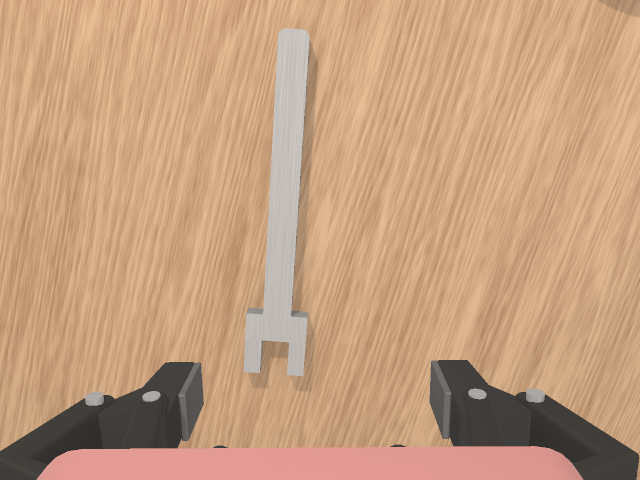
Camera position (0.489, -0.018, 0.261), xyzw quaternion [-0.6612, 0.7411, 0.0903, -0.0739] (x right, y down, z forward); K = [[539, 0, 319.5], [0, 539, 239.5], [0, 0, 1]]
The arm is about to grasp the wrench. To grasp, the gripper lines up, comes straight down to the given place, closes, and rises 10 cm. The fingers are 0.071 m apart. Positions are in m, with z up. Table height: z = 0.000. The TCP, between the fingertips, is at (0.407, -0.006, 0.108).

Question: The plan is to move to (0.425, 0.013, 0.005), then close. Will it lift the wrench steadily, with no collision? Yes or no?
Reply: Yes

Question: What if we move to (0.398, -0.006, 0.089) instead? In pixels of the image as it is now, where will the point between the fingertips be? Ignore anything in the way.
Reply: (319, 379)
